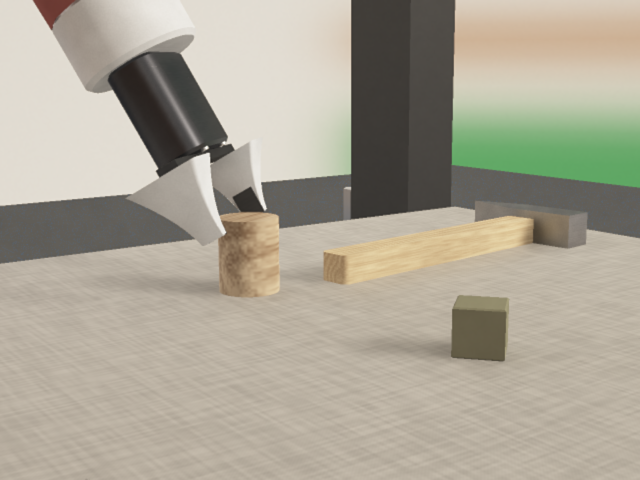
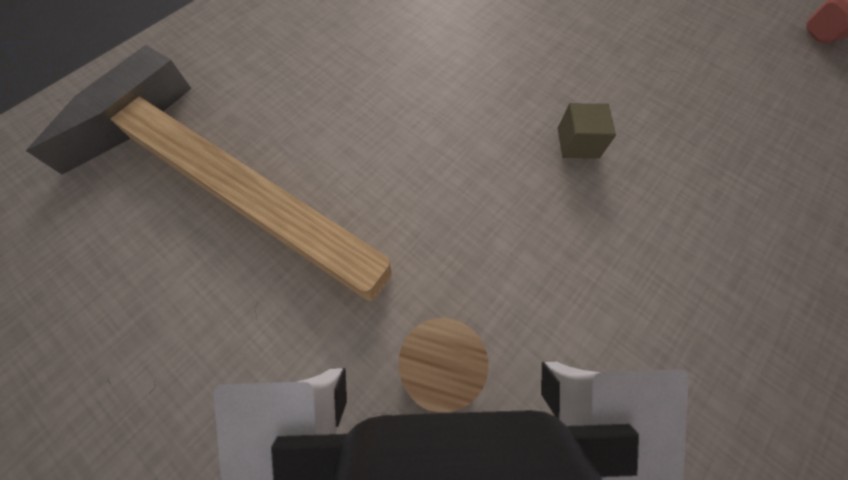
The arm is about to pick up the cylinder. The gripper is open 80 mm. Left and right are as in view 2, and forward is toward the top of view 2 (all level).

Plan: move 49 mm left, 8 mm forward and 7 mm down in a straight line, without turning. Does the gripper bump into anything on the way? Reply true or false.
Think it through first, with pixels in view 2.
Path of the gripper's tip: (444, 381) to (329, 363)
Height above the table: 39 mm to 32 mm
After 24 mm, a finger hits the cylinder at (486, 359).
Answer: true
